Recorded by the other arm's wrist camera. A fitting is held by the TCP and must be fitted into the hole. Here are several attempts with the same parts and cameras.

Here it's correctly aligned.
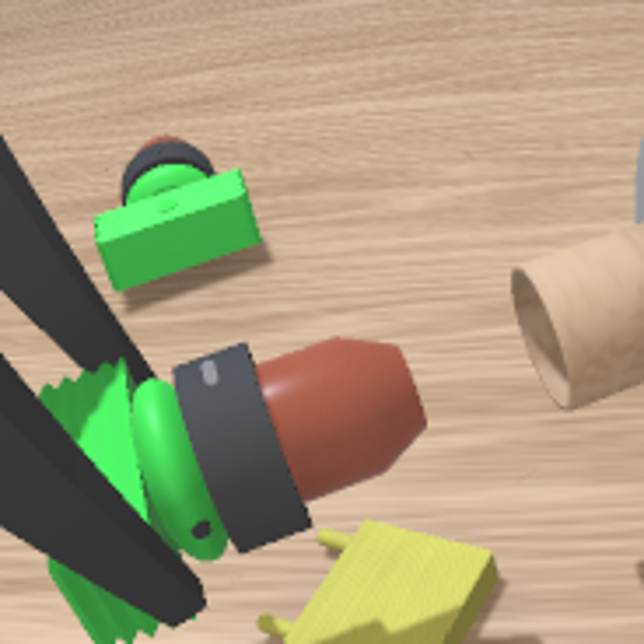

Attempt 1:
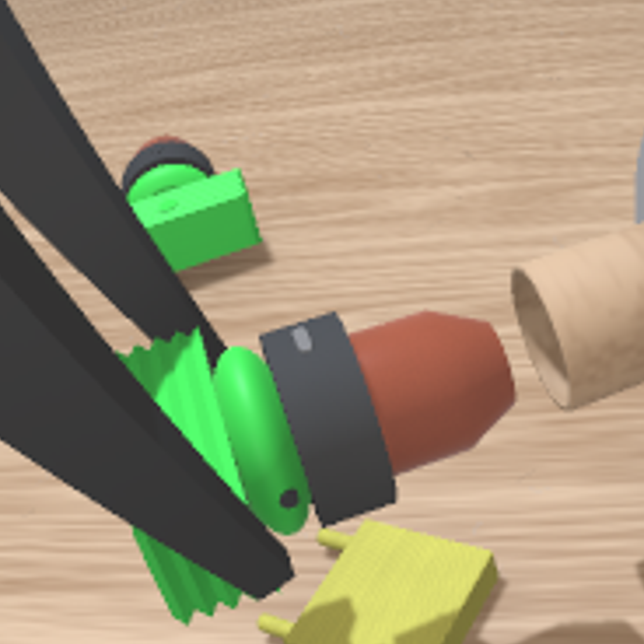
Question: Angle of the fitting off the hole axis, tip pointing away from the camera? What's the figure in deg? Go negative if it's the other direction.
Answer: 2

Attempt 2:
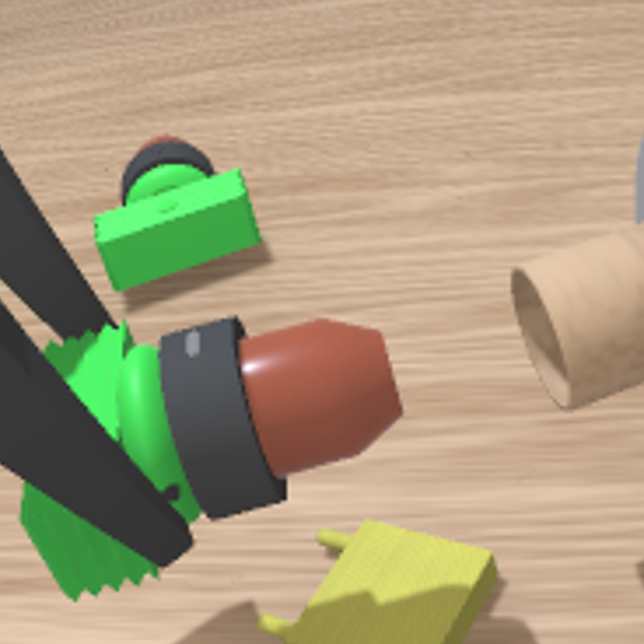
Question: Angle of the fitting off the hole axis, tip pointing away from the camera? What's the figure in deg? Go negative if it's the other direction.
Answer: -5

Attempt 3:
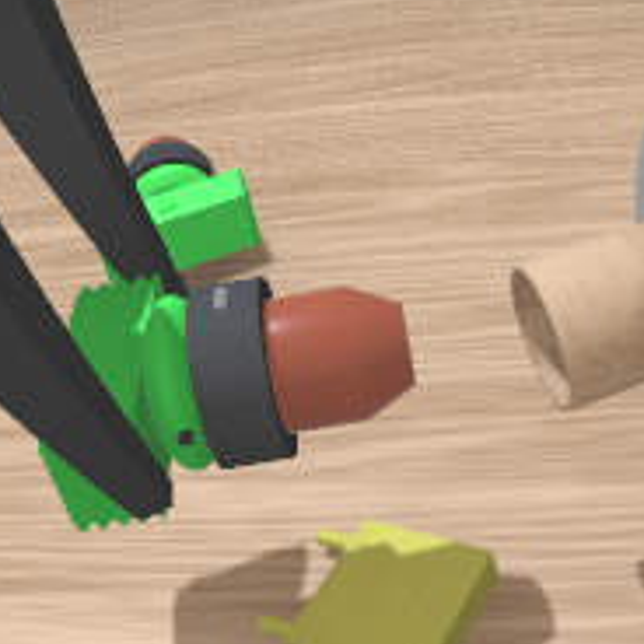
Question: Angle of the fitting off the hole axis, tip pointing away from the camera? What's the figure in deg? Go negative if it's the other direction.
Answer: -7

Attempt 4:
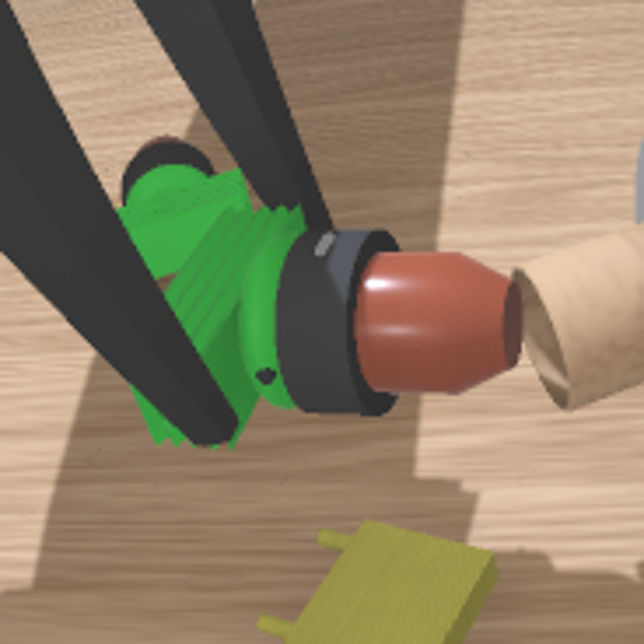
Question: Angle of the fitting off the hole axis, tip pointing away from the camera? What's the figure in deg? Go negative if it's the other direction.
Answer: -26

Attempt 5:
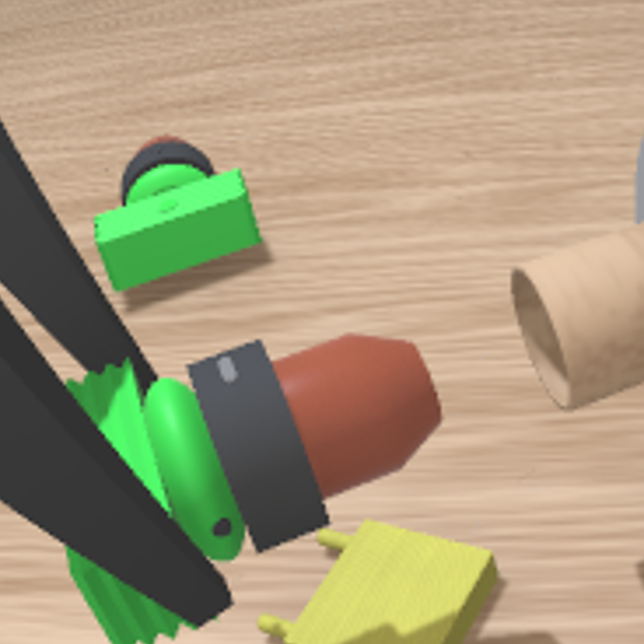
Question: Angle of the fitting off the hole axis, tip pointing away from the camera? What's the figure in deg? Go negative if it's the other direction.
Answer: 4

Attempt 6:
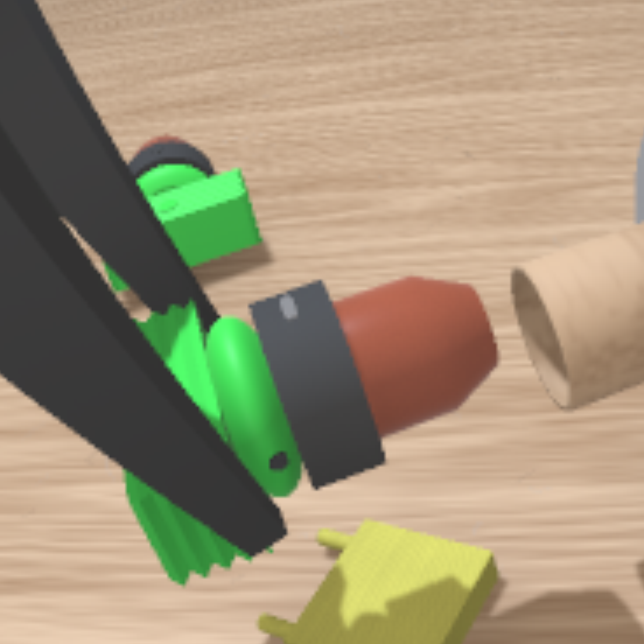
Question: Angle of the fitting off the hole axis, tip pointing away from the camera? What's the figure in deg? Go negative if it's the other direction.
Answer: 0

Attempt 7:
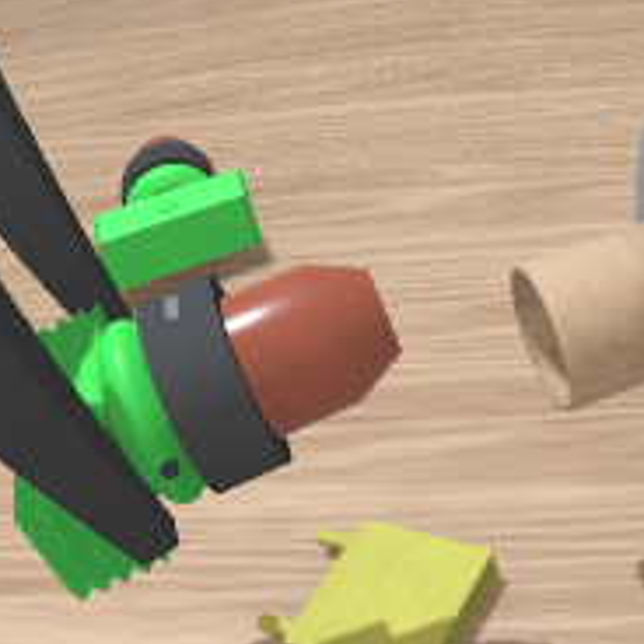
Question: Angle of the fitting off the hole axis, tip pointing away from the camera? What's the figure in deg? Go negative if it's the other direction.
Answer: -4
